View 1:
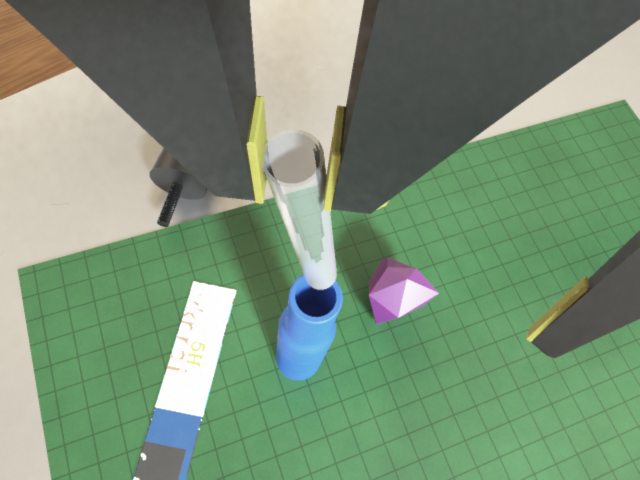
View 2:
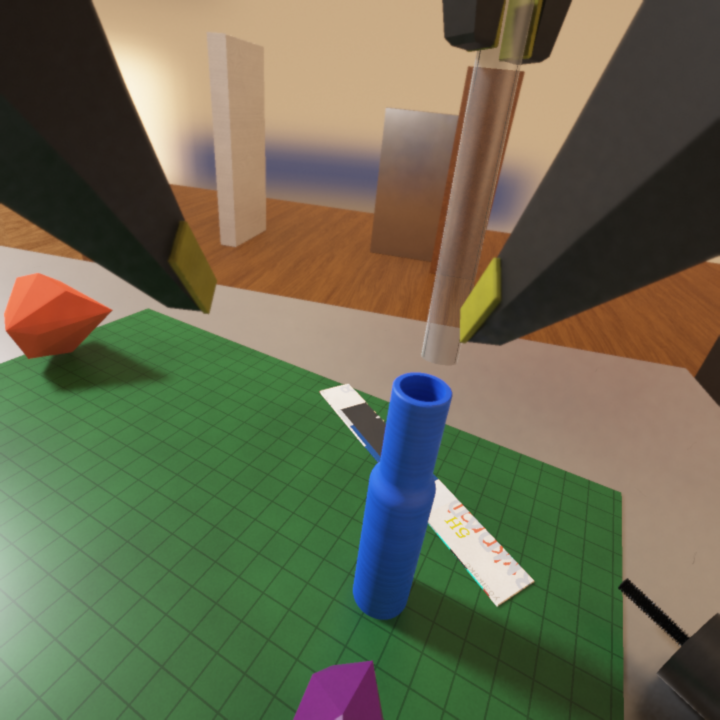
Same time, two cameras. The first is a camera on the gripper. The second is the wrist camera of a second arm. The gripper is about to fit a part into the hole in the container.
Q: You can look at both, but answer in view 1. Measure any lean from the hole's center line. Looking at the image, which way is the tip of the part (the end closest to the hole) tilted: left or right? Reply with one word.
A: right
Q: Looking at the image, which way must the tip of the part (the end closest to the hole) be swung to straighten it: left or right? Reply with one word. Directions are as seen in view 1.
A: left
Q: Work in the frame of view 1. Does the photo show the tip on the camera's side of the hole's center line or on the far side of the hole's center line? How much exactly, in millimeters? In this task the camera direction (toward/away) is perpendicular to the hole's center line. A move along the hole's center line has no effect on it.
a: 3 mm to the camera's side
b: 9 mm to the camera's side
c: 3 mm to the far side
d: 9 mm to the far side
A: c
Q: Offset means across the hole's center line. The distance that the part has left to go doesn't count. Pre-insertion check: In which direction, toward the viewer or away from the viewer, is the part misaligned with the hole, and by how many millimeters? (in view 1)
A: Away from the viewer, 3 mm
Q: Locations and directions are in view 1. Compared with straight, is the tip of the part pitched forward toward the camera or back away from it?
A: The tip is pitched back away from the camera.
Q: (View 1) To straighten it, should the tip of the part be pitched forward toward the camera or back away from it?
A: The tip should be pitched forward toward the camera.
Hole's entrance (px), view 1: x=315, y=296
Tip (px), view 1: x=320, y=273
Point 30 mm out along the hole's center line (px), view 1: x=326, y=261
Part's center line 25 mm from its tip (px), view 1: x=315, y=251
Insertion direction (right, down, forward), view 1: [-0.09, 0.40, 0.91]
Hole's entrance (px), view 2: x=422, y=387
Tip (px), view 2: x=439, y=358
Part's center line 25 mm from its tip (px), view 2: x=458, y=261
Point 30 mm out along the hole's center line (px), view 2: x=443, y=286
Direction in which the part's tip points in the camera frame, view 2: [-0.12, 0.94, 0.33]
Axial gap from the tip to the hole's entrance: 11 mm
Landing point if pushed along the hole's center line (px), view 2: x=431, y=394
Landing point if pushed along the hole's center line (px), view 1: x=317, y=286
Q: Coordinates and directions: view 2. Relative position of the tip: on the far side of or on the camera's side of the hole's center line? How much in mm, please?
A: 2 mm to the camera's side
